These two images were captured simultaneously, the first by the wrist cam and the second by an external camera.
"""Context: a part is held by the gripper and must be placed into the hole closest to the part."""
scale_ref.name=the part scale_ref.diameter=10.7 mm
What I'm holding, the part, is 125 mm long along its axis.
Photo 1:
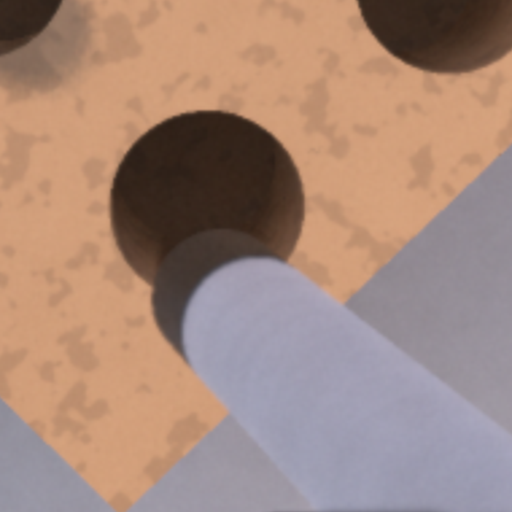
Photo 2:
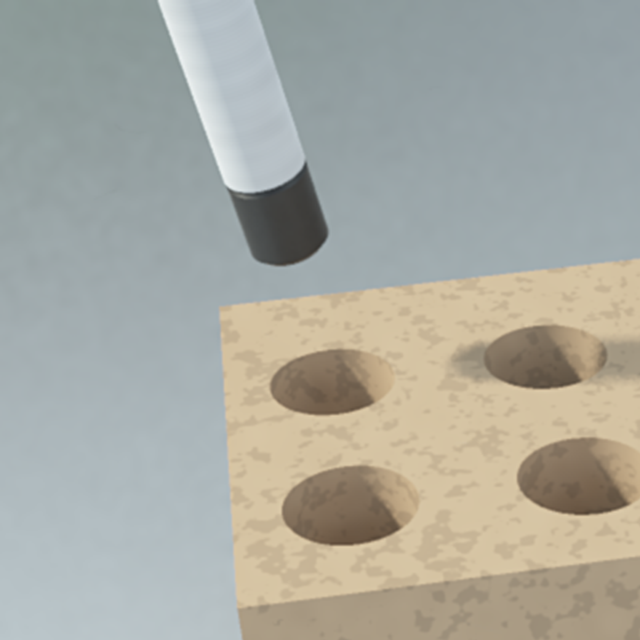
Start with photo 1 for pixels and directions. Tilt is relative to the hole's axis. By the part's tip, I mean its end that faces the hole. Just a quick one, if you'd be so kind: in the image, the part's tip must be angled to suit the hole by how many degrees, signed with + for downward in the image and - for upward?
+4°
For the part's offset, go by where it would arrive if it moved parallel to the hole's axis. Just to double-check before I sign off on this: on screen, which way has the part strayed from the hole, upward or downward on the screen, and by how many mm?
Downward, 5 mm
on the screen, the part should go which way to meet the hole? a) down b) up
b
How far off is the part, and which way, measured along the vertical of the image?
5 mm toward the bottom
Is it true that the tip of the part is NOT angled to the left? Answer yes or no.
no
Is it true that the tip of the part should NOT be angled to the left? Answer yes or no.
yes
